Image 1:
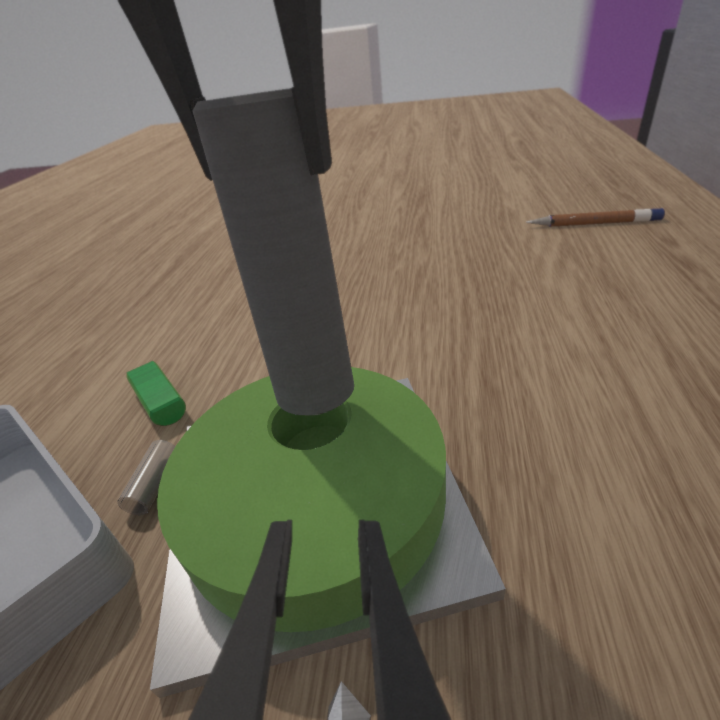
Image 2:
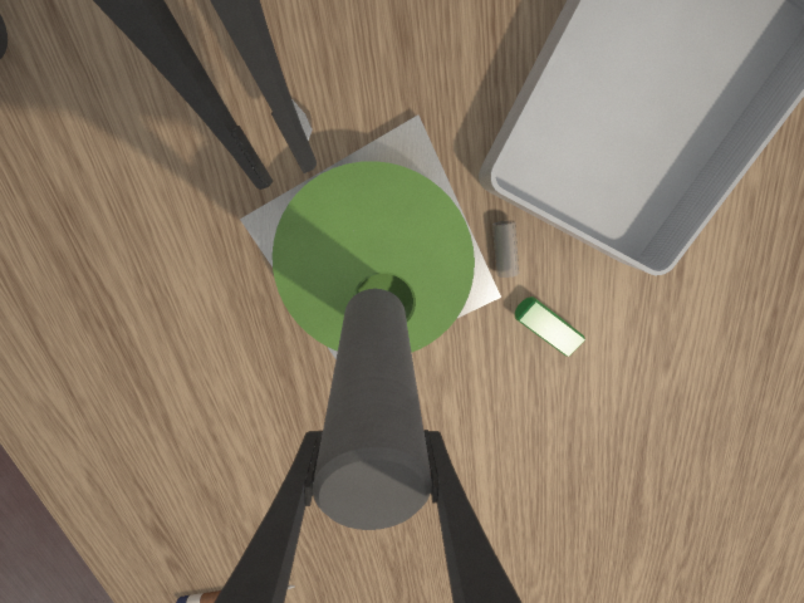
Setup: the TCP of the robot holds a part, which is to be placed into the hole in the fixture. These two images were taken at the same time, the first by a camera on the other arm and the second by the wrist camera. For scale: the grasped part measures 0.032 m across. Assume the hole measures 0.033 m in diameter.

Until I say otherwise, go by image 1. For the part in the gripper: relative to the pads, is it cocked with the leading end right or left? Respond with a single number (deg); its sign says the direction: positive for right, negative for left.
+1
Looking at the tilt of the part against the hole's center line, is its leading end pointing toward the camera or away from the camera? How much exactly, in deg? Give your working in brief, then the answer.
If it were straight, the part would be seen about 50° from end-on
It's seen about 56° from end-on
Its rear end leans 56 - 50 = 6° away from the camera, so its leading end points toward the camera
So: Toward, 6°
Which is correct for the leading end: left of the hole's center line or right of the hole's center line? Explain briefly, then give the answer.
Leading end at (316, 394), hole at (309, 417)
Gap along the axis ≈ 11.9 mm
Pushed straight in, it lands at (321, 414)
Its miss has a component of 12.0 px right
Scale that way ≈ 2.39 px/mm
Offset = 12.0 / 2.39 = 5.0 mm
So: Right
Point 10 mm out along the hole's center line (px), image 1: (305, 400)
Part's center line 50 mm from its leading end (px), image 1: (289, 278)
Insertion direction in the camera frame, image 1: [0.10, 0.79, 0.61]
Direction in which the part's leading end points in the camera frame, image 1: [0.12, 0.84, 0.52]
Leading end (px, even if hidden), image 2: (375, 314)
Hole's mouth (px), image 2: (384, 302)
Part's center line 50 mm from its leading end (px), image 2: (374, 370)
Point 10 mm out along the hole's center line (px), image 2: (383, 309)
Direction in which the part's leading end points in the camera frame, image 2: [-0.08, -0.44, 0.89]
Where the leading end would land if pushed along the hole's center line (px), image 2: (376, 306)
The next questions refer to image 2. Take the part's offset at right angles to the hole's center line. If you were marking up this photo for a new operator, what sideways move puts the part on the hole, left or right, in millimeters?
Right, 4.0 mm
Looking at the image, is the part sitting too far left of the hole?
Yes
